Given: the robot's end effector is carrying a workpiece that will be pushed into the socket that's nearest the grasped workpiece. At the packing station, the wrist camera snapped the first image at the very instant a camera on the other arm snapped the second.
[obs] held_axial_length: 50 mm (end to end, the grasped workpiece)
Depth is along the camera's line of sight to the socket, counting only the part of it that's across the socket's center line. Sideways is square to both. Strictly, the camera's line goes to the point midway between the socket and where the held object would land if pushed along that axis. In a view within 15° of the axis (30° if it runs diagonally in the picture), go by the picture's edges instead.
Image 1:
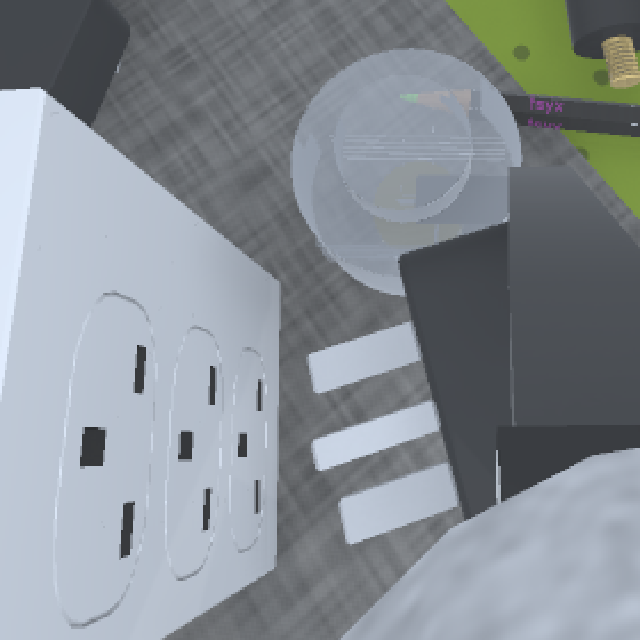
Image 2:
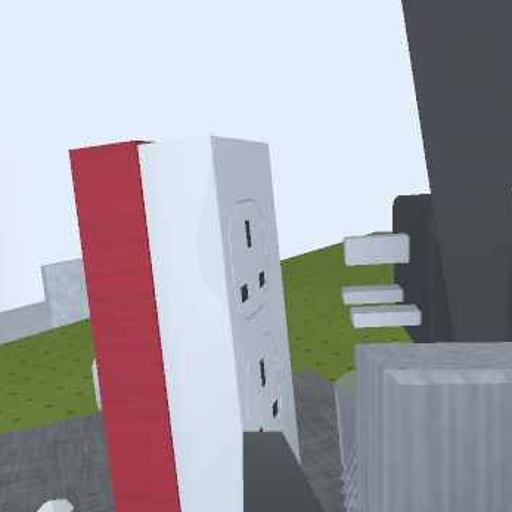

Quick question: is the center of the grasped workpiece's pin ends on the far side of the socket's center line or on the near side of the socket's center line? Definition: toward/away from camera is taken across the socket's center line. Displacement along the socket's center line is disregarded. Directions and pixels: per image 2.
near side
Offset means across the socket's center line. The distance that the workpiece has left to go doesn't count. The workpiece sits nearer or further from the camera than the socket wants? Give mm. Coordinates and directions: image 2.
Nearer, 2 mm.
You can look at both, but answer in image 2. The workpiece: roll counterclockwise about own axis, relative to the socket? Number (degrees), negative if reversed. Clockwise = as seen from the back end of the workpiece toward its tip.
4
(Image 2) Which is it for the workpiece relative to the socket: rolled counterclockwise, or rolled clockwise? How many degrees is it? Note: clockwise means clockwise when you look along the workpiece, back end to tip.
counterclockwise, 4°
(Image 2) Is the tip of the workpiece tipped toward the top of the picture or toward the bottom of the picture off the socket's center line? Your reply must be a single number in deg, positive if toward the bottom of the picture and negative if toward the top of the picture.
0
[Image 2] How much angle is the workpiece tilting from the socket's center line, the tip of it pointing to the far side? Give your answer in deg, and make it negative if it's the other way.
-13
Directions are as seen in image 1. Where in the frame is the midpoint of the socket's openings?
[112, 446]
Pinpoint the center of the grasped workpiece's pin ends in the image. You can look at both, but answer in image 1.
[320, 450]
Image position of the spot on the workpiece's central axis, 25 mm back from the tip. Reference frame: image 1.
[475, 397]
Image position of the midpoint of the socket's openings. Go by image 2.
[250, 256]
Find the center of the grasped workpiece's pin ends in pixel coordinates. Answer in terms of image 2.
[345, 275]
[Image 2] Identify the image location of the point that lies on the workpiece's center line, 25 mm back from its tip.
[431, 271]
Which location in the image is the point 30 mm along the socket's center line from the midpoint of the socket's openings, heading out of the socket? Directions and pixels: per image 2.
[345, 250]
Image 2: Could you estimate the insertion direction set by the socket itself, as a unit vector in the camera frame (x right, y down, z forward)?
[-0.94, 0.08, 0.33]
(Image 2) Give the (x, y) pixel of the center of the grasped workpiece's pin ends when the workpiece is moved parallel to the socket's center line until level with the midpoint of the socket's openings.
[250, 280]
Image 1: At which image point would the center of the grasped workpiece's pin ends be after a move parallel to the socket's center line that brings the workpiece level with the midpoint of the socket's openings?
[127, 467]
